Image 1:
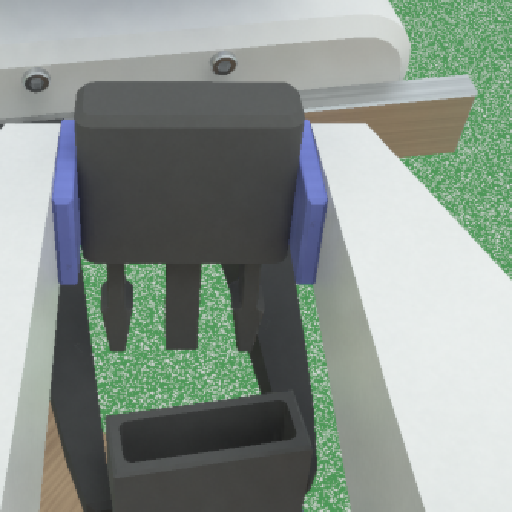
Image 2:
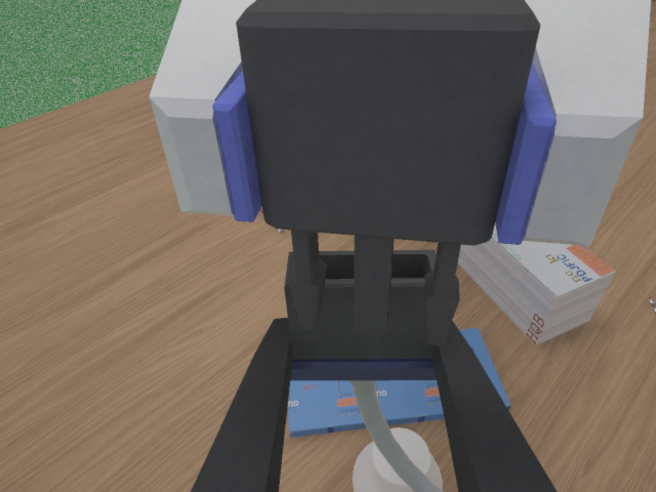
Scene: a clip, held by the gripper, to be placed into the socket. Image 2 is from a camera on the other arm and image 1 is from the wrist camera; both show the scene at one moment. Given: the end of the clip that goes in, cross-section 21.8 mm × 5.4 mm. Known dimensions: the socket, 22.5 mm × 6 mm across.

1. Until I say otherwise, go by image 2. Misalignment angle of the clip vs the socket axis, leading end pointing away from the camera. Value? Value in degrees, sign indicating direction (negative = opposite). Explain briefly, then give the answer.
If it were straight, the clip would be seen about 42° from end-on
It's seen about 42° from end-on
Its tail end leans 42 - 42 = 0°
=> 0
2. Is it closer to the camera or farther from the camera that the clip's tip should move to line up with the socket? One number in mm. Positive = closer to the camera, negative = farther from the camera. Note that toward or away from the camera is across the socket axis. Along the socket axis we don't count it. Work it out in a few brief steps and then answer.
Image 2: leading end at (372, 322), socket at (362, 266)
Image 1: leading end at (180, 335), socket at (207, 430)
Let g be the gap along the axis, d the offset away from image 2's camera, and s the offset to the right in image 2
s ≈ 1.7 mm
In image 2 it looks -7.9 mm out along the axis: 0.75 g + 0.67 d - 0.01 s = -7.9
In image 1 it looks 12.0 mm out along the axis: 0.56 g - 0.81 d - 0.17 s = 12.0
Solving: g = 1.9 mm, d = -13.9 mm
=> -13.9
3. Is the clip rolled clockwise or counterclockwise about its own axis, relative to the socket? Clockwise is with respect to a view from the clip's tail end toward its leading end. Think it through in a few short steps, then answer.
Across its leading end, its midline runs from (304, 315) to (443, 330)
Matched to the socket, that would run from (302, 323) to (442, 322)
So it's rolled about 9° clockwise
=> Clockwise
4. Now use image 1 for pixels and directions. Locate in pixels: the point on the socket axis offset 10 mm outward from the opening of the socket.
(210, 381)
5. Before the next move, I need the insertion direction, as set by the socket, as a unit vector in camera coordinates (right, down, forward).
[0.00, 0.81, 0.59]
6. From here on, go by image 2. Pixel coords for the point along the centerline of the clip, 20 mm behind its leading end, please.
(376, 205)
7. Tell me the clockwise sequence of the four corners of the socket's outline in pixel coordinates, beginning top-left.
(296, 255), (427, 253), (433, 278), (293, 279)
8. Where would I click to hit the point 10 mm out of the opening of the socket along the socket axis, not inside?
(363, 217)
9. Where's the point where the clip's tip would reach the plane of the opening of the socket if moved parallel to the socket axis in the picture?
(371, 331)
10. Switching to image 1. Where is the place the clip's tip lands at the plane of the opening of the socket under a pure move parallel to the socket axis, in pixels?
(180, 344)
